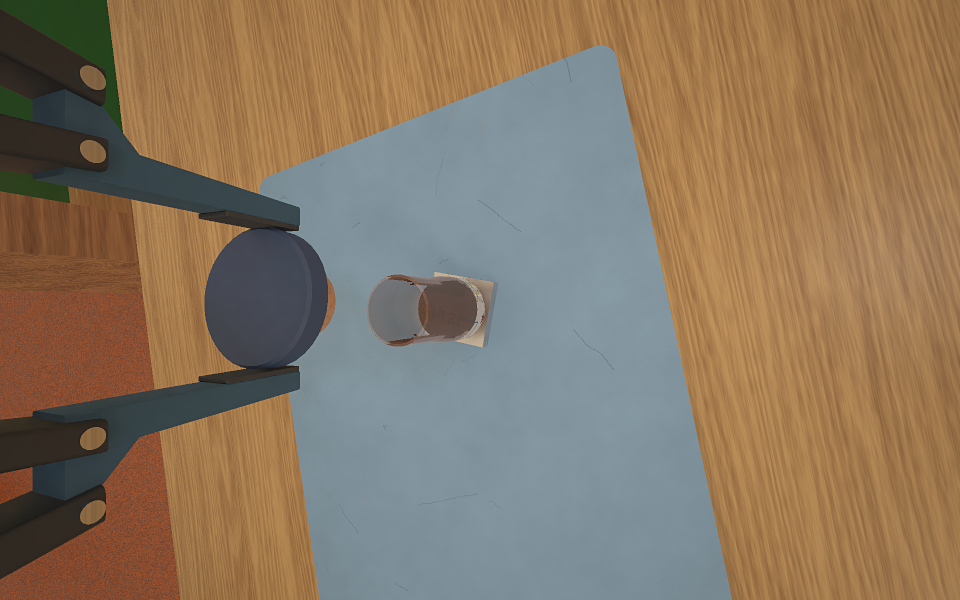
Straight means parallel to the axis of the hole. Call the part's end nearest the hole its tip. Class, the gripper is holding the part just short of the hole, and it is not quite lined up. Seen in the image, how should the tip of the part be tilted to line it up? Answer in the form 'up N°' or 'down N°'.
up 4°
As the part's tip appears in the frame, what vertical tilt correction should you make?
Tip tilted up
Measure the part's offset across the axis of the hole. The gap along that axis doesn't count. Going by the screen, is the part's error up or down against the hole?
The error is up on the screen.
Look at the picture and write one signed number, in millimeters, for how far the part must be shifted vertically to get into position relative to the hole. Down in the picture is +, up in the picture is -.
+4 mm
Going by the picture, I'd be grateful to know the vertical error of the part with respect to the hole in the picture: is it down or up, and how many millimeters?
Up, 4 mm
